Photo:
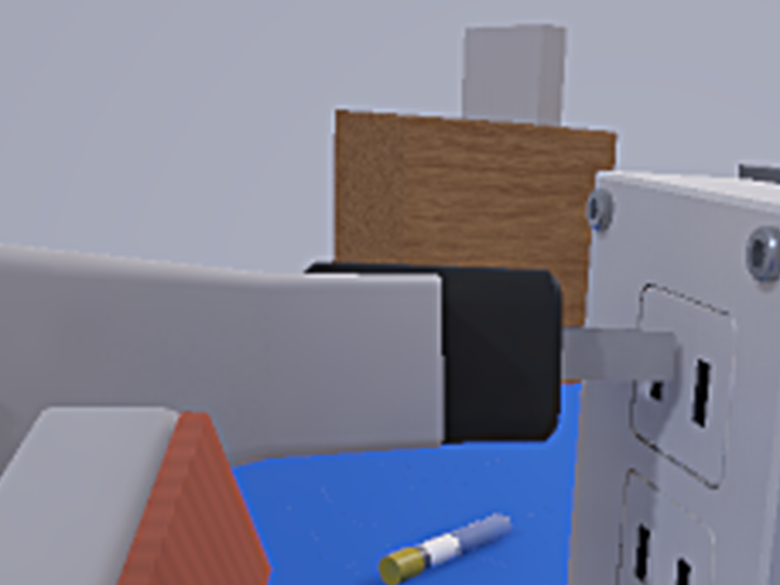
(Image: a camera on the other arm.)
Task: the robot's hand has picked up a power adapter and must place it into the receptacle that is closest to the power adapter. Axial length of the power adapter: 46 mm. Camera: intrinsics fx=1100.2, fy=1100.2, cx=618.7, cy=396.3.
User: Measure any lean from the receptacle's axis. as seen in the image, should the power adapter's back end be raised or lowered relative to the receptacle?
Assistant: it should be lowered.

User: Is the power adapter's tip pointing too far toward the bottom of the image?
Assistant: Yes

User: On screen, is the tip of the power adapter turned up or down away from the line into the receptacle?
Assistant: down

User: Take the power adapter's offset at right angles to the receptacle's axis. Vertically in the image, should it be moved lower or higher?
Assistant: Lower

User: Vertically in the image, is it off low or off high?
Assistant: High

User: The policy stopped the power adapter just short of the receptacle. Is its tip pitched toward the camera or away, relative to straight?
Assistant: Its tip is pitched toward the camera.

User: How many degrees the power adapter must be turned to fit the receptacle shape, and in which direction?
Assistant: 9° clockwise

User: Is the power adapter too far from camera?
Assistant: Yes
